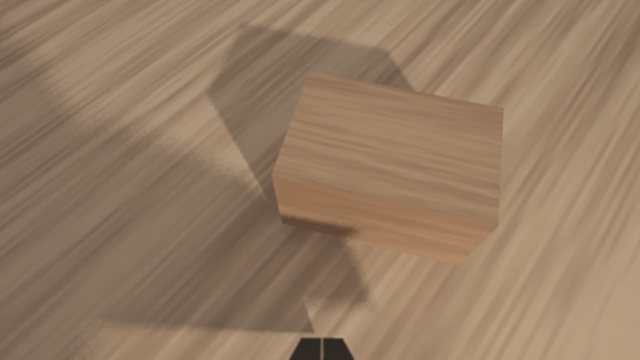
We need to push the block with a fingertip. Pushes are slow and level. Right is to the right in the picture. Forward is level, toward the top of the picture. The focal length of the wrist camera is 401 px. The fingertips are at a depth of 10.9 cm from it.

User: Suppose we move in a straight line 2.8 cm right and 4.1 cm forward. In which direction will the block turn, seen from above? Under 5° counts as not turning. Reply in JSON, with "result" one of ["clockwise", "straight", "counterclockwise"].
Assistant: {"result": "counterclockwise"}
